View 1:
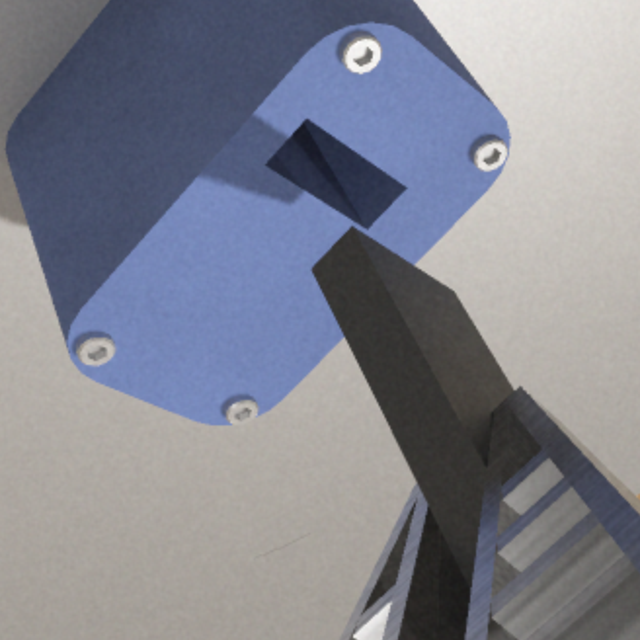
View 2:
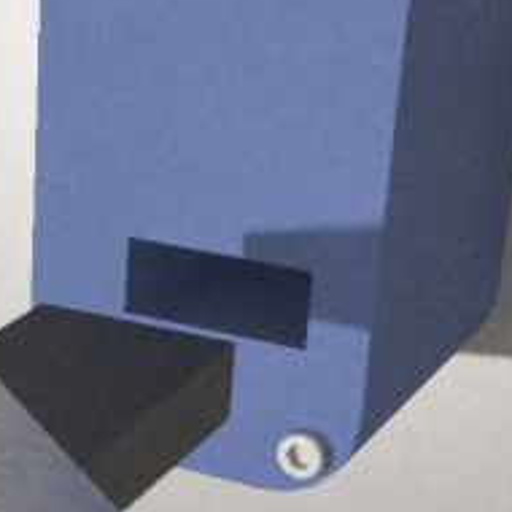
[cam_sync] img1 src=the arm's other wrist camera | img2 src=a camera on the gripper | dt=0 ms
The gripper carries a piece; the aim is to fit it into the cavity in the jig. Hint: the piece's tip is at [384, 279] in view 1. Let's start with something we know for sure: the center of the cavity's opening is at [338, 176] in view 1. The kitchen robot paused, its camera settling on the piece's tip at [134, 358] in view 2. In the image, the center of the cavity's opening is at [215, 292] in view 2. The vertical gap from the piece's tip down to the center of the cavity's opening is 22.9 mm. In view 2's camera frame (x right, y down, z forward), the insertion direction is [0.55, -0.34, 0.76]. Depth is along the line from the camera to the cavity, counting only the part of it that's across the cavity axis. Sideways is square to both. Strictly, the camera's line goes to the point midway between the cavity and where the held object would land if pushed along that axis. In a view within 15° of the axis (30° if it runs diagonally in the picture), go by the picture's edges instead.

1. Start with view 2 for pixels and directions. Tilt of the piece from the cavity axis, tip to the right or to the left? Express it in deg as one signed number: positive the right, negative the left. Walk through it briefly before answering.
Tip at [134, 358]
10 mm back along its center line: [86, 394]
If it were straight, that would be at [83, 394]
The difference has a component of 2.8 px to the right
At about 10.36 px/mm, that's 2.8 / 10.36 = 0.3 mm
Its back end leans asin(0.3 / 10) = 2° that way, so its tip points to the left
Answer: -2
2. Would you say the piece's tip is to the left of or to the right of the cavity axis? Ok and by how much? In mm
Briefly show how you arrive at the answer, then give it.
Tip at [134, 358], cavity at [215, 292]
Gap along the axis ≈ 22.9 mm
Pushed straight in, it lands at [236, 288]
Its miss has a component of 20.9 px to the right
Scale that way ≈ 9.17 px/mm
Offset = 20.9 / 9.17 = 2.3 mm
Answer: right, 2.3 mm
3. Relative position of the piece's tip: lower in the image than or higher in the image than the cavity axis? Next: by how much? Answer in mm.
higher, 0.8 mm
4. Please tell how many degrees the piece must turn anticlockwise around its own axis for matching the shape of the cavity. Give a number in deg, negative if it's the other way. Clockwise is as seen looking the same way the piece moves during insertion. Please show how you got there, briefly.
Across its tip, its midline runs from [132, 395] to [137, 321]
Matched to the cavity, that would run from [132, 395] to [137, 321]
So it's rolled about 0°
Answer: 0
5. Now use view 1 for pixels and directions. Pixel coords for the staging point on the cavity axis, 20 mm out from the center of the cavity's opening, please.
[392, 267]
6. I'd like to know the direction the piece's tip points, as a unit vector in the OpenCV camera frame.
[-0.38, -0.68, 0.62]
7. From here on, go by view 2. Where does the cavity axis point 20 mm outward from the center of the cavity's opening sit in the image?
[126, 352]
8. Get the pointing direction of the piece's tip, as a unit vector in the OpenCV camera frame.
[0.53, -0.35, 0.78]
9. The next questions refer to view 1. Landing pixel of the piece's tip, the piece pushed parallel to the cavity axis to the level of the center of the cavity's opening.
[323, 173]
